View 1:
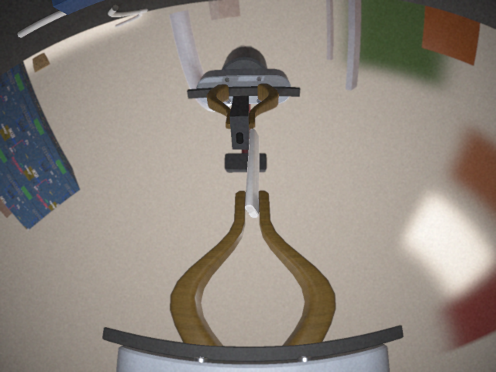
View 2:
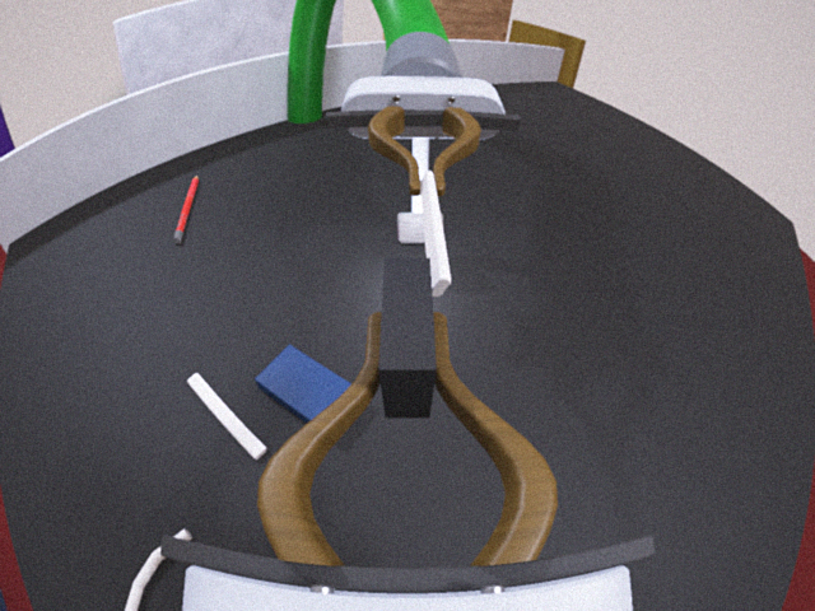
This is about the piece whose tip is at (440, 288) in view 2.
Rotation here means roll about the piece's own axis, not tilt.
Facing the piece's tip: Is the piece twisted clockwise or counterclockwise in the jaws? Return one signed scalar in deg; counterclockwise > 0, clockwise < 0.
-27

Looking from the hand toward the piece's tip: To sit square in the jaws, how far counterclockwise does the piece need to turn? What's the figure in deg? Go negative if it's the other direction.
-27

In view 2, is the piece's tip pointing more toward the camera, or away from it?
Toward

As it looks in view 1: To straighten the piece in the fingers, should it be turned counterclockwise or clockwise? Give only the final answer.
Clockwise

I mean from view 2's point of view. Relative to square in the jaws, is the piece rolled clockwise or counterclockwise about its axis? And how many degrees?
Clockwise, 27 deg
